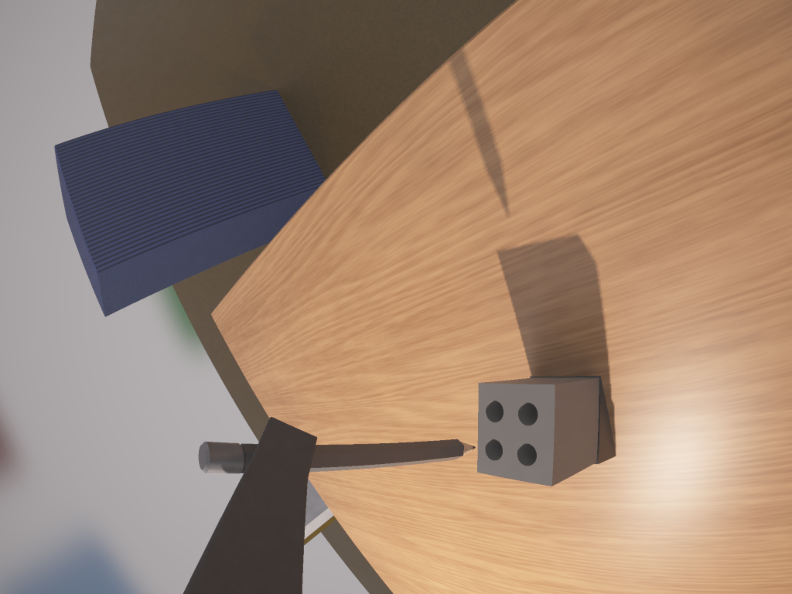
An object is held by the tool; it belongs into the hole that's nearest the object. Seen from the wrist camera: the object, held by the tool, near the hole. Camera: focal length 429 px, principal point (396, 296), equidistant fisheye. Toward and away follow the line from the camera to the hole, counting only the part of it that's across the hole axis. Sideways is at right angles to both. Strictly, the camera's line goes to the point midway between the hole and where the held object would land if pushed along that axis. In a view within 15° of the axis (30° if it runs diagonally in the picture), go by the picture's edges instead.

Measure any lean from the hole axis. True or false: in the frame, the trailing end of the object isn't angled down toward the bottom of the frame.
True
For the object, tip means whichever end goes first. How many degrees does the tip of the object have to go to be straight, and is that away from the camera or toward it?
3°, toward the camera
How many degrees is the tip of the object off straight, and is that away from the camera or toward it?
3°, away from the camera
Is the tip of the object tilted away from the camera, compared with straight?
Yes
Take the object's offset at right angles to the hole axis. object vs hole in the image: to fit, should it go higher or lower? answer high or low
low
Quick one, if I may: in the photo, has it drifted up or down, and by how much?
Up, 4 mm
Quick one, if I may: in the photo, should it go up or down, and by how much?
Down, 4 mm
